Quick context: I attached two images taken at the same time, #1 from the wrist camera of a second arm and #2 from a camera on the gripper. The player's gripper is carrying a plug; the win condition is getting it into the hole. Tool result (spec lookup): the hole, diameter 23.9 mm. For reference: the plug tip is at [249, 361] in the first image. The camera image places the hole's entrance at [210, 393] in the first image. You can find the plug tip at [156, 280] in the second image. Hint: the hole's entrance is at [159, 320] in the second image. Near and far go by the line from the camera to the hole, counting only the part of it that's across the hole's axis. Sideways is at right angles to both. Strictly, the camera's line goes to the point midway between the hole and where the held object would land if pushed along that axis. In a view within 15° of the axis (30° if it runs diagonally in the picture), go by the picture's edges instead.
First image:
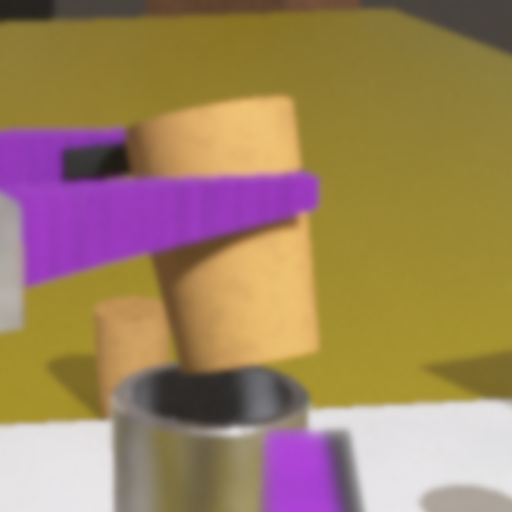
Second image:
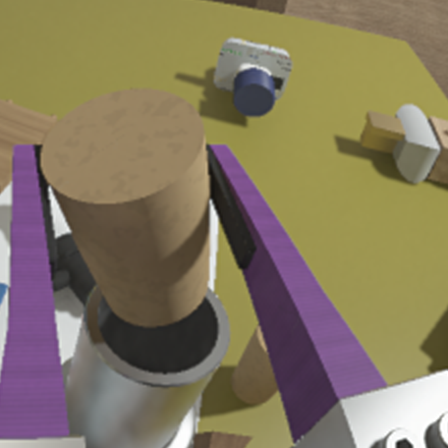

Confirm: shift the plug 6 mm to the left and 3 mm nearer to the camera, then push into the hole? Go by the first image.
Not yet. Swing the plug's rear end 11 degrees to the right and 18 degrees nearer to the camera, pivoting on its tip. Then make that move, and slide it straight in.
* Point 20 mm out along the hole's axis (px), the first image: [212, 261]
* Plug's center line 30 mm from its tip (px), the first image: [215, 159]
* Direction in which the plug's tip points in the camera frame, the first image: [0.17, 0.98, 0.03]
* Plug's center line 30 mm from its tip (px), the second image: [129, 170]
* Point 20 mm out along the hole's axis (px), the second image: [186, 250]
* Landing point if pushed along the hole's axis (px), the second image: [152, 292]
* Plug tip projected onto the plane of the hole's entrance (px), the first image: [249, 385]
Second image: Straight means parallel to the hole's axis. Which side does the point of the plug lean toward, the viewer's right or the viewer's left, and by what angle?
The viewer's right, 18°
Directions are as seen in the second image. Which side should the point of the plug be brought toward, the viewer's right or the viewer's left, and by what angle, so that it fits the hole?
The viewer's left, 18°
